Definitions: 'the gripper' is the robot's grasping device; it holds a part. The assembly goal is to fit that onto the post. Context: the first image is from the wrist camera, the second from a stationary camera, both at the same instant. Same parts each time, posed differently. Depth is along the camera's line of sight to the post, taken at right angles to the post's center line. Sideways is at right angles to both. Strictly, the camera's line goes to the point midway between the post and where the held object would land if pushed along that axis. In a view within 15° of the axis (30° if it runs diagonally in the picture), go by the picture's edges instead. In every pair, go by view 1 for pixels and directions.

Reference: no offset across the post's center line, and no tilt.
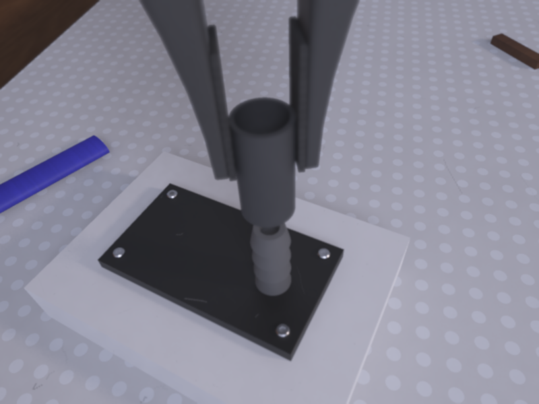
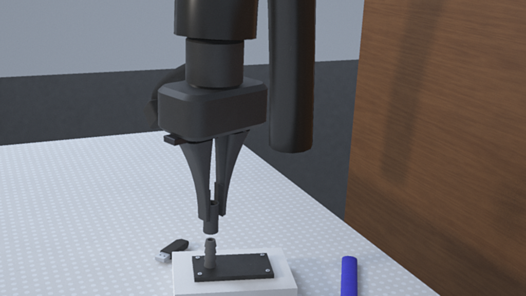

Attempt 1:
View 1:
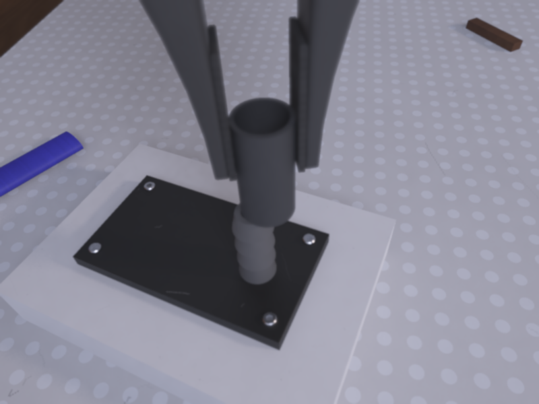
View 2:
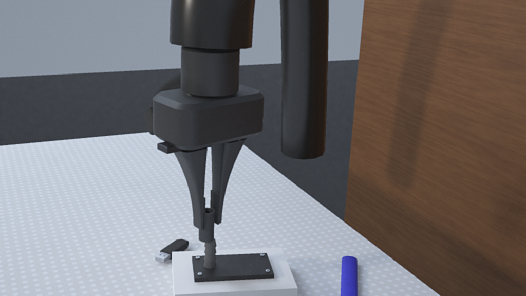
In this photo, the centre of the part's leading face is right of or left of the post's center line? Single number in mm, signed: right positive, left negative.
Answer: 5
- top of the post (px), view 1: (251, 211)
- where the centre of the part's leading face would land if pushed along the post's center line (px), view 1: (268, 210)
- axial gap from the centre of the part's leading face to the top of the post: 2 mm

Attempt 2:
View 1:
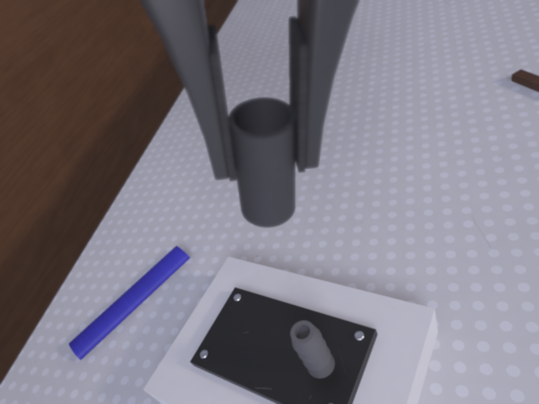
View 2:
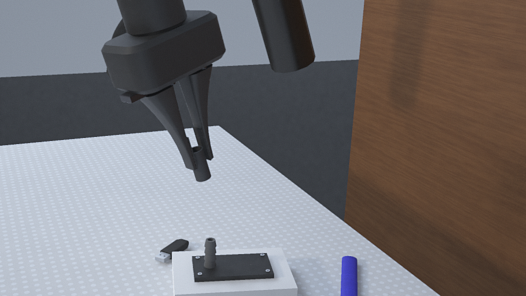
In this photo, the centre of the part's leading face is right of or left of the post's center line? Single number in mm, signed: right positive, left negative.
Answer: 9
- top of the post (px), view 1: (302, 331)
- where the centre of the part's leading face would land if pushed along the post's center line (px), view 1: (325, 326)
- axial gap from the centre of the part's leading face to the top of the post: 66 mm

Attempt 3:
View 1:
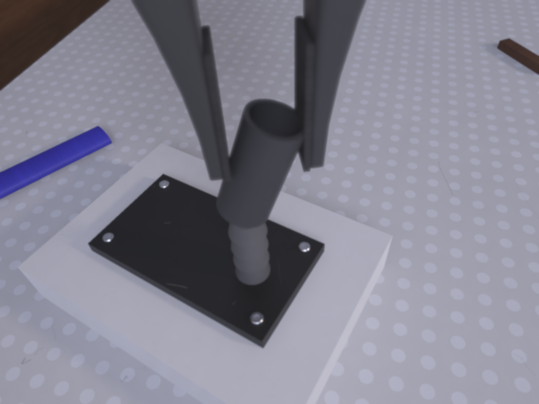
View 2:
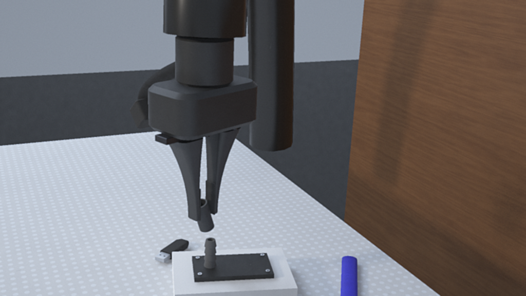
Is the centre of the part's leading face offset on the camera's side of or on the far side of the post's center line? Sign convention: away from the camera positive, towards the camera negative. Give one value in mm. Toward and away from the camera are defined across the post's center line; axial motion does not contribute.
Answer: -6
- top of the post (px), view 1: (246, 217)
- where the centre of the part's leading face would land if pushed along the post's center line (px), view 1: (246, 231)
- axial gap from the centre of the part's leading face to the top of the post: 11 mm

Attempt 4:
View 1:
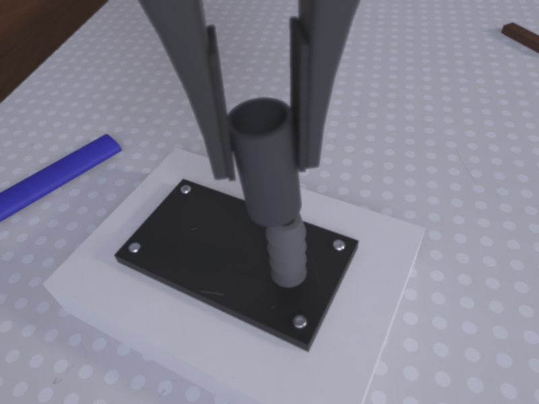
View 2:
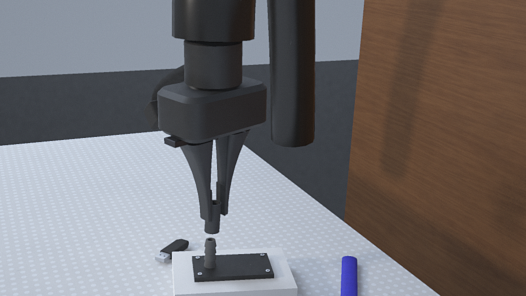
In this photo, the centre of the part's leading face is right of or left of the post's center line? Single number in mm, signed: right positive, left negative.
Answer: -3
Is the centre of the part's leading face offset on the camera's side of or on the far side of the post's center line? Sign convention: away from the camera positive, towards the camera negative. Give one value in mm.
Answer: -2
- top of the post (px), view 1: (284, 218)
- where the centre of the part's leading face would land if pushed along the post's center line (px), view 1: (276, 223)
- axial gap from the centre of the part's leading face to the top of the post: 7 mm
